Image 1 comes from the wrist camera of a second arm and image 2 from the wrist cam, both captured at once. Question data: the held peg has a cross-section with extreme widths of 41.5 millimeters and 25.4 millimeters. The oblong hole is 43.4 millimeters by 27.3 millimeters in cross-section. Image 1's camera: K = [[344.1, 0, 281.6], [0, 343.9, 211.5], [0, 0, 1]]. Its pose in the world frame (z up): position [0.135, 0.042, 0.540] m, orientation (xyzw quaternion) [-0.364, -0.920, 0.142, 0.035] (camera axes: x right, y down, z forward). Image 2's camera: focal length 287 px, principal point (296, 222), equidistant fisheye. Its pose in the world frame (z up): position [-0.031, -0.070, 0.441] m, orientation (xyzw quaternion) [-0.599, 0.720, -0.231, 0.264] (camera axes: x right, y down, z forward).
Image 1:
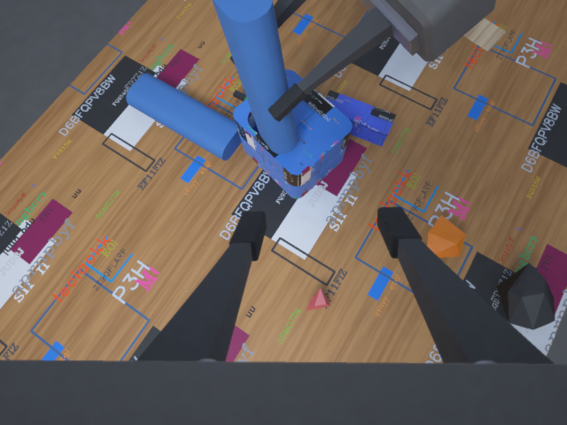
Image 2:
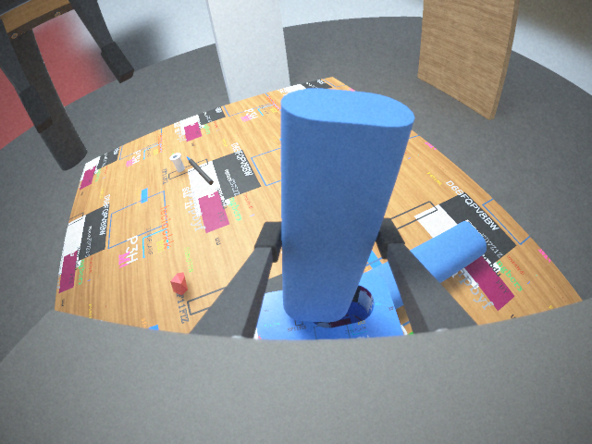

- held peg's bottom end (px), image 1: (278, 135)
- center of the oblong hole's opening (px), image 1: (269, 124)
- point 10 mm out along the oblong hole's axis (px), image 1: (268, 117)
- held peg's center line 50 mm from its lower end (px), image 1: (267, 95)
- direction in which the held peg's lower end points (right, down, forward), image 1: [0.14, 0.37, 0.92]
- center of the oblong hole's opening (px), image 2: (340, 305)
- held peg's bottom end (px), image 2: (316, 303)
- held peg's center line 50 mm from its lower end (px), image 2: (324, 257)
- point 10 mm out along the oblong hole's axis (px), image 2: (341, 299)
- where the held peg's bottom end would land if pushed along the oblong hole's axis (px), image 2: (316, 306)
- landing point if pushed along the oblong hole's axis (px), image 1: (278, 137)
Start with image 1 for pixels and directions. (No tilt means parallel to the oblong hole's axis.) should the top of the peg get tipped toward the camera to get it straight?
yes
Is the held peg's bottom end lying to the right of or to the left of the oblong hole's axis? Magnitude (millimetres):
right, 6.7 mm
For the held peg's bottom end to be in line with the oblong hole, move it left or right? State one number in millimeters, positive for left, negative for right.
6.7
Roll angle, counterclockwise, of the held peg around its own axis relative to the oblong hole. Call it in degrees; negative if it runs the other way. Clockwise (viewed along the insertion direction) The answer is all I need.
-10.4
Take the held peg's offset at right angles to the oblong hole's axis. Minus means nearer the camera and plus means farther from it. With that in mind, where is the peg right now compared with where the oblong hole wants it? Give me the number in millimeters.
-14.2 mm
